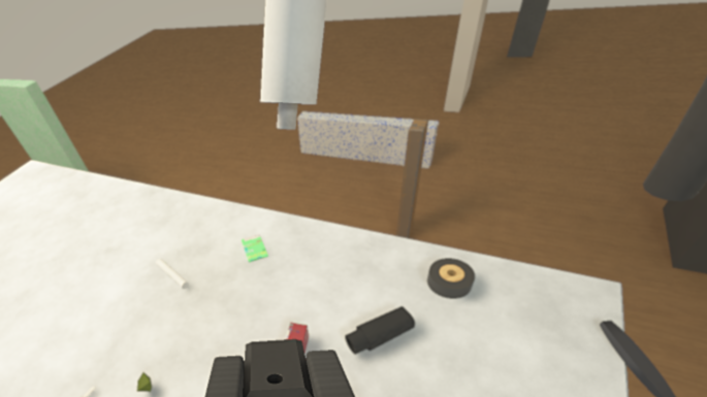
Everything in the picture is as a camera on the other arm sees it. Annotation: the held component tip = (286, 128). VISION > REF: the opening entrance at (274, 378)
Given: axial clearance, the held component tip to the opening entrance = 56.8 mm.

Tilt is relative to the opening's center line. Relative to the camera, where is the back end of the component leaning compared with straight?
Toward the camera
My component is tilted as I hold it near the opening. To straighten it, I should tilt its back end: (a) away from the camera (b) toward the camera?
a
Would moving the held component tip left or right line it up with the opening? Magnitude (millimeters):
5.5 mm left
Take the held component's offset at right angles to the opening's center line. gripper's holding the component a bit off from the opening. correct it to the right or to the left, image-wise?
to the left
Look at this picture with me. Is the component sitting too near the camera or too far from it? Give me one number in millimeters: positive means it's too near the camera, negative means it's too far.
-2.7 mm
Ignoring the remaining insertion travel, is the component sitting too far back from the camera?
Yes.
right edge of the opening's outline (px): (283, 378)
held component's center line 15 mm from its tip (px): (292, 42)
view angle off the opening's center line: 53 deg
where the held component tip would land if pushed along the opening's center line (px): (297, 371)
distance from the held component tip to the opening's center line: 6.1 mm
